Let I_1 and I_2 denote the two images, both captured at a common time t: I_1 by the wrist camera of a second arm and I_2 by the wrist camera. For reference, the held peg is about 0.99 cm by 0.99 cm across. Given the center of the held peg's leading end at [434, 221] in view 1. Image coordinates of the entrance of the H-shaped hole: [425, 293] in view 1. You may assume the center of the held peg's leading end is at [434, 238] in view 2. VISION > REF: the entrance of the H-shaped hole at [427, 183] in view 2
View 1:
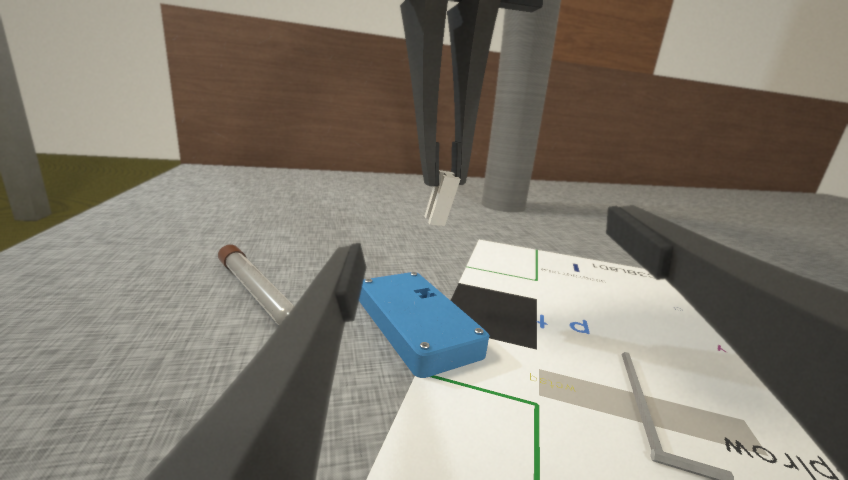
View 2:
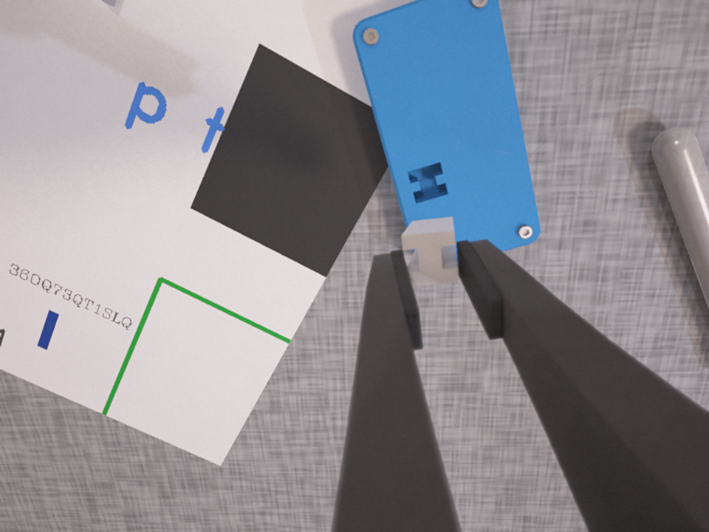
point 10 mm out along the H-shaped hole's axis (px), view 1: [426, 278]
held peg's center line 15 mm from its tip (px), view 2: [432, 247]
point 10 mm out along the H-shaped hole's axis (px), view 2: [431, 189]
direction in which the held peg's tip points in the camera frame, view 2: [0.19, -0.18, 0.97]
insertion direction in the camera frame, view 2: [0.05, -0.36, 0.93]
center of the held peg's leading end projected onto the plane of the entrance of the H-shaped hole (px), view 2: [419, 197]
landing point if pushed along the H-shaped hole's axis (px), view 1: [427, 289]
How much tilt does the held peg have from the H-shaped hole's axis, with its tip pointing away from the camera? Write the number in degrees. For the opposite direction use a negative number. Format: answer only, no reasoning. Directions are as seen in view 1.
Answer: 8
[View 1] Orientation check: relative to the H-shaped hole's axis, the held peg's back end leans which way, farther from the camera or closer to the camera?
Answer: closer
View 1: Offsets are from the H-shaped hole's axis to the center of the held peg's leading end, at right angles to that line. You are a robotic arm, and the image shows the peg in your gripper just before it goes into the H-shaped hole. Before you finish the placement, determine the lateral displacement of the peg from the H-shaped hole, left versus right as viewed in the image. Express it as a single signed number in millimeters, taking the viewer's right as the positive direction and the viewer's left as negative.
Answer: +1.2 mm
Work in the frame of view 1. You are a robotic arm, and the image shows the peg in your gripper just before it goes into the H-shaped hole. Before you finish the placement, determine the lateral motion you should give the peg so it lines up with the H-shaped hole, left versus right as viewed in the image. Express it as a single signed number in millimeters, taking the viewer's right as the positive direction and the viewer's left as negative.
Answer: -1.2 mm
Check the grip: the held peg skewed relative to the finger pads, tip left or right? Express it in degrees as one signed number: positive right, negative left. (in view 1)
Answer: -10
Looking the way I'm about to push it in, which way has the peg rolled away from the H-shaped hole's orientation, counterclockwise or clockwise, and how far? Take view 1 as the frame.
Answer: Clockwise, 9°.
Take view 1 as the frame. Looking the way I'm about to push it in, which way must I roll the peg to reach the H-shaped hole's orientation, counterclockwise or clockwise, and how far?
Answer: Counterclockwise, 9°.
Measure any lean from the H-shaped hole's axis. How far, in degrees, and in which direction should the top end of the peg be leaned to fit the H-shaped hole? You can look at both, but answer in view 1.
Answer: 11° to the left
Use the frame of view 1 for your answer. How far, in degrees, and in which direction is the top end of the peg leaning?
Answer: 11° to the right
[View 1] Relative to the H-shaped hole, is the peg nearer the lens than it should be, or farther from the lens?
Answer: Farther
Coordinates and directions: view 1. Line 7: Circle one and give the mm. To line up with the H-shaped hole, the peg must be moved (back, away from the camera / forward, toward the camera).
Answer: Forward, toward the camera, 5.3 mm
